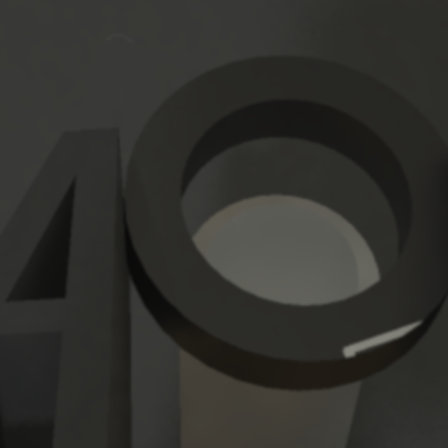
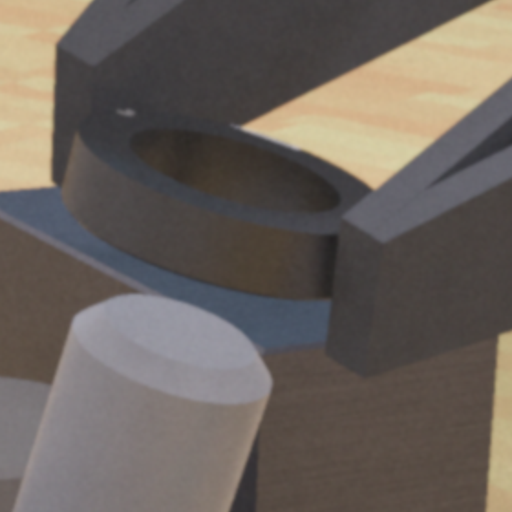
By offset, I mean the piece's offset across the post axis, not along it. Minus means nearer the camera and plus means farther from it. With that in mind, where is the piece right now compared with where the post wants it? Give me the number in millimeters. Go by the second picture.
+1 mm
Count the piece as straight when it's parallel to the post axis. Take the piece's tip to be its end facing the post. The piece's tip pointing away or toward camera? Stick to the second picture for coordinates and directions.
toward
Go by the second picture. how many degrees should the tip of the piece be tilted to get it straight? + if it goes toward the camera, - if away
-2.2°
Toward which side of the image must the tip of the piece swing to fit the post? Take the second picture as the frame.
Left
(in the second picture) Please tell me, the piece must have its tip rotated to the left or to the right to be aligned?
To the left.
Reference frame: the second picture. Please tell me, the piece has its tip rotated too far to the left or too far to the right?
Too far to the right.
